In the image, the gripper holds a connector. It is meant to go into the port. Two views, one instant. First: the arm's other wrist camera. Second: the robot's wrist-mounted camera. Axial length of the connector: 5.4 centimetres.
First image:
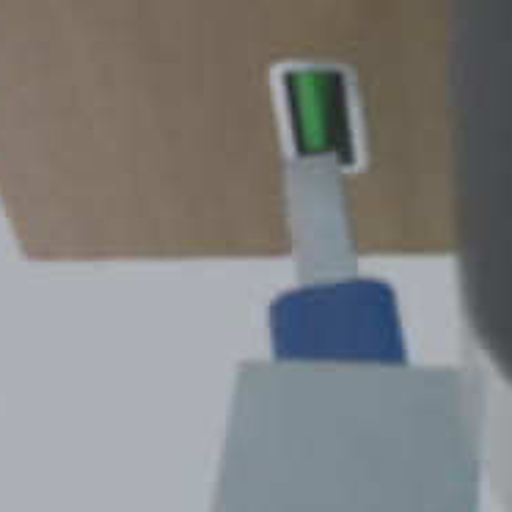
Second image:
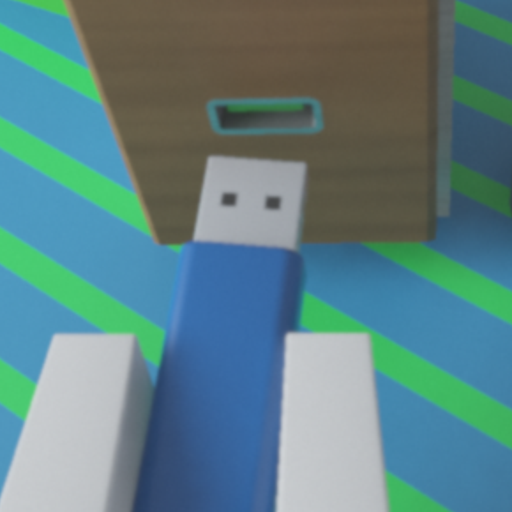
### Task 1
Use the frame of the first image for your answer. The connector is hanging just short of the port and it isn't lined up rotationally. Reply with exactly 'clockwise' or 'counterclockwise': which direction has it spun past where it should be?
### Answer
clockwise
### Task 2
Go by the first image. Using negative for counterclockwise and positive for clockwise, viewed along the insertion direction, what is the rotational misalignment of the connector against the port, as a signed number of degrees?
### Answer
+2°
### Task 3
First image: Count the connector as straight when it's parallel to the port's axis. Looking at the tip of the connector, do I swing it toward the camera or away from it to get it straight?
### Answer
Away
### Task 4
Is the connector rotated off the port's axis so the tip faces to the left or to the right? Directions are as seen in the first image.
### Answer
left
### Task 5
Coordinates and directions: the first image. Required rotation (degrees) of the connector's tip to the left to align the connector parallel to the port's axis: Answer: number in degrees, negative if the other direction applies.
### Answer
-11
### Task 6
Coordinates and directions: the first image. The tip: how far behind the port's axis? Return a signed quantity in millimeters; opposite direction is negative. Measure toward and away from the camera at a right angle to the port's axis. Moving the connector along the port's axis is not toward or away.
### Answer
0.1
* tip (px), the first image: (313, 196)
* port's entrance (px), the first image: (319, 119)
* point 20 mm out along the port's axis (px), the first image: (301, 322)
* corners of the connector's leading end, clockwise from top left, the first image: (279, 158), (338, 149), (344, 231), (290, 239)
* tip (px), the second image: (259, 166)
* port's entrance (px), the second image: (265, 116)
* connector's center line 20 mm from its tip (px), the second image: (235, 323)
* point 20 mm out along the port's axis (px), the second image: (252, 249)
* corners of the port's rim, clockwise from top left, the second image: (213, 104), (312, 102), (315, 127), (220, 129)
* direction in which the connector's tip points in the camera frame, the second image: [0.09, -0.88, 0.47]
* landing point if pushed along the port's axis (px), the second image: (264, 116)
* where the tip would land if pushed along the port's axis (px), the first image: (320, 120)
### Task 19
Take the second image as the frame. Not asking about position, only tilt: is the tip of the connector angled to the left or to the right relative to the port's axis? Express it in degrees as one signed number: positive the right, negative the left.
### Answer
3
